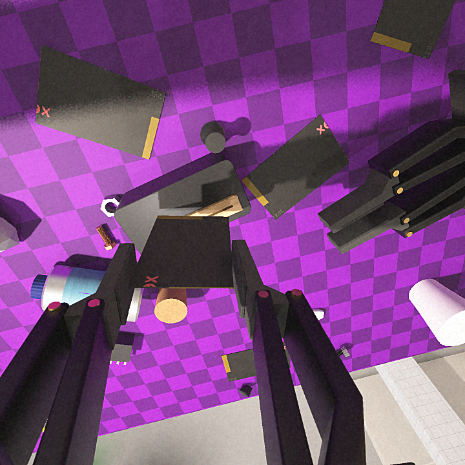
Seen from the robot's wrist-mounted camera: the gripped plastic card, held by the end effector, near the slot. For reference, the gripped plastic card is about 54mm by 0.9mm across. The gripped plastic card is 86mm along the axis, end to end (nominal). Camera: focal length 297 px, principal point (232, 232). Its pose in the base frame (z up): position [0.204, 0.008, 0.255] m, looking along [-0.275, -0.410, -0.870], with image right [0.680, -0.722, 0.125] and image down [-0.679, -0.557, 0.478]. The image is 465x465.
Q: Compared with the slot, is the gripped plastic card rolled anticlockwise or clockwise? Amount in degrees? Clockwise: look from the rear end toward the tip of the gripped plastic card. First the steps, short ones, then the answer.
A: Across its tip, its midline runs from (159, 215) to (226, 216)
Matched to the slot, that would run from (164, 228) to (224, 203)
So it's rolled about 25° clockwise
Final answer: clockwise, 25 degrees
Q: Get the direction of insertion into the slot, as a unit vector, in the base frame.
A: [0.00, 0.00, -1.00]
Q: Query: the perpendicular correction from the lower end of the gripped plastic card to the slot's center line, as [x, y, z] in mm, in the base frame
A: [-0.5, -8.6, 0.0]
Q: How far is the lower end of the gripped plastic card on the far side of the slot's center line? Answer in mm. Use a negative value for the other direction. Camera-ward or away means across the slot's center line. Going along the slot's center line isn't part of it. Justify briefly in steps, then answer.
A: Tip at (193, 216), slot at (201, 219)
Gap along the axis ≈ 6.1 mm
Pushed straight in, it lands at (193, 213)
Its miss has a component of 7.1 px nearer to the camera
Scale that way ≈ 1.14 px/mm
Offset = 7.1 / 1.14 = 6.2 mm
Final answer: -6.2
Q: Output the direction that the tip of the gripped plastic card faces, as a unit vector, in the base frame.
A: [0.05, -0.07, -1.00]
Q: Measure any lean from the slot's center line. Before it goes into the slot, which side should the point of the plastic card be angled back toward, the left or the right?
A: It should be angled back toward the left.
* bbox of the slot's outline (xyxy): [170, 204, 232, 234]
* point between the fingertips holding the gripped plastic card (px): (184, 256)
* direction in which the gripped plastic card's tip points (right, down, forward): [-0.04, -0.47, 0.88]
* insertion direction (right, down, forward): [-0.13, -0.48, 0.87]
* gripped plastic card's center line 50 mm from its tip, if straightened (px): (194, 251)
